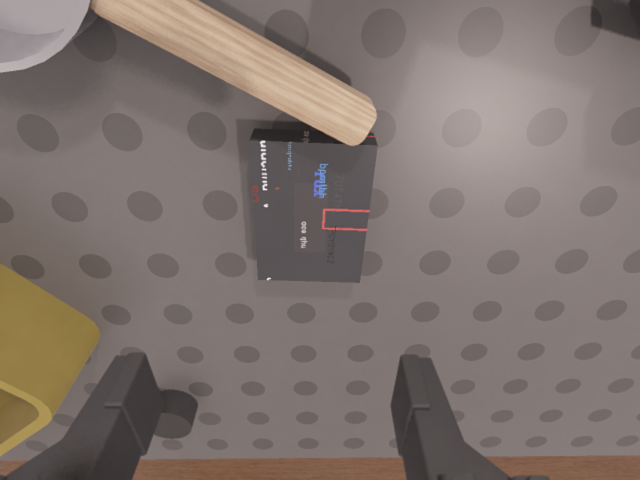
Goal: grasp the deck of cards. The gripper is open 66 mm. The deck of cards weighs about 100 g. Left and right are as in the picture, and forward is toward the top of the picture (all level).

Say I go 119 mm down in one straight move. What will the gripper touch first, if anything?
Nothing
